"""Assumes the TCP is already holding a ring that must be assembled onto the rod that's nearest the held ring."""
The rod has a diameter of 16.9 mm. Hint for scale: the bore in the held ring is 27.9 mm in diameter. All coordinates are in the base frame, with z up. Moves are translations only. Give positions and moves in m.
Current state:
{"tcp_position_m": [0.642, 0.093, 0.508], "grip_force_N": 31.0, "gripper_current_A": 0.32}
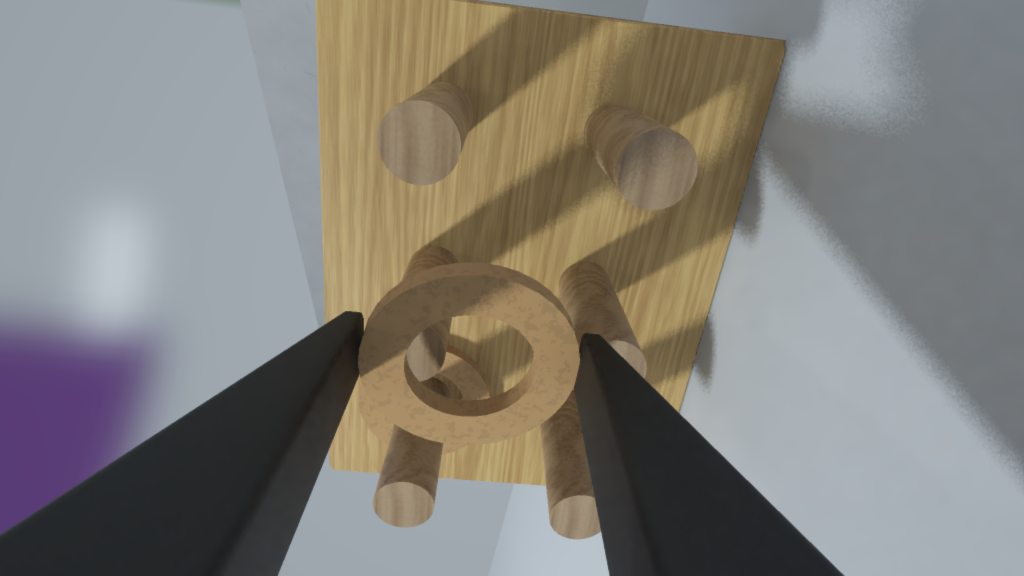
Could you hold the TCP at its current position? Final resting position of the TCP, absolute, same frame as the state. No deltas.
[0.642, 0.093, 0.508]
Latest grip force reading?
31.0 N
